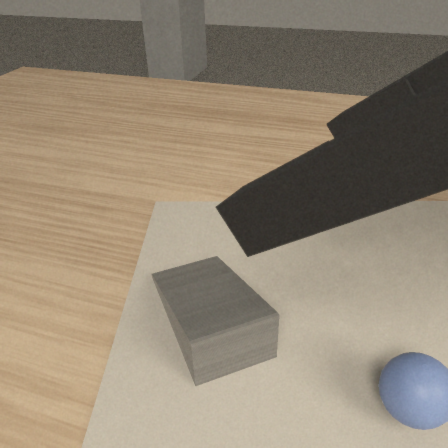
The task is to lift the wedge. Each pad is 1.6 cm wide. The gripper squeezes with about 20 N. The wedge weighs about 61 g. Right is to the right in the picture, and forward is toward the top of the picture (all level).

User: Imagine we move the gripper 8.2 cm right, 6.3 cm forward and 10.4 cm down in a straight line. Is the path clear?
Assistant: Yes.
